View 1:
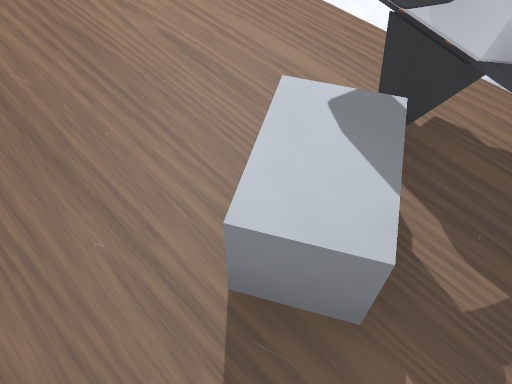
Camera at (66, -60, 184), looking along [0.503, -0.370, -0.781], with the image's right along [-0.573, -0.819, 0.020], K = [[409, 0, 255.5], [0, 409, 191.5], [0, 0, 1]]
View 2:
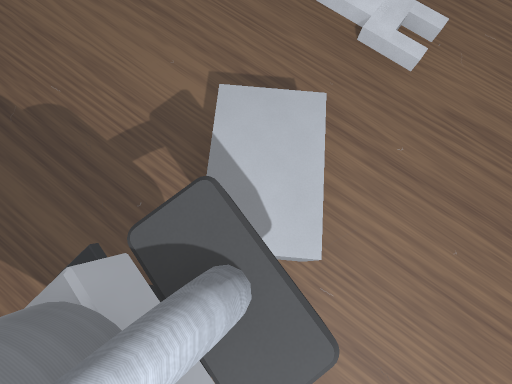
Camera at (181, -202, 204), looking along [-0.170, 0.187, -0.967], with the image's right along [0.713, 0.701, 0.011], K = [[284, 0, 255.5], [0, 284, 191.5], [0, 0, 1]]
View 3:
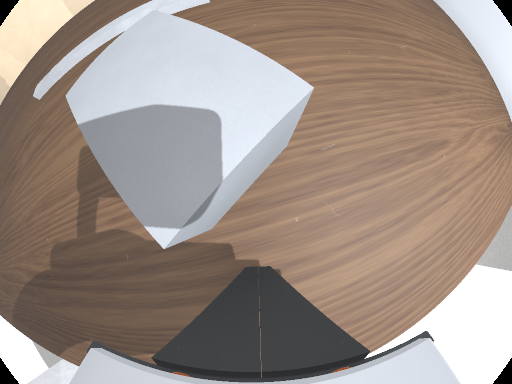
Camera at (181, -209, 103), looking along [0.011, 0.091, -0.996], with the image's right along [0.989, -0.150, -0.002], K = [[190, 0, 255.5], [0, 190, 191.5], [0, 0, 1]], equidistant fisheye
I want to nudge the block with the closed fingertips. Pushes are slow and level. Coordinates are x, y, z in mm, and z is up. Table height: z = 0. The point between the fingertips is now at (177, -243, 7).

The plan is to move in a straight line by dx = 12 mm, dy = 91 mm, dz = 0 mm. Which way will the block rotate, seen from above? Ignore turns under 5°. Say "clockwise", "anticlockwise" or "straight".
anticlockwise

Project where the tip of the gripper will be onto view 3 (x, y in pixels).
(254, 107)

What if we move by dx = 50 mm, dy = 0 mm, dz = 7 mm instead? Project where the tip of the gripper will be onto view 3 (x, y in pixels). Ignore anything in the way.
(351, 257)

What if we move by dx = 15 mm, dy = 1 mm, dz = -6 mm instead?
(284, 263)
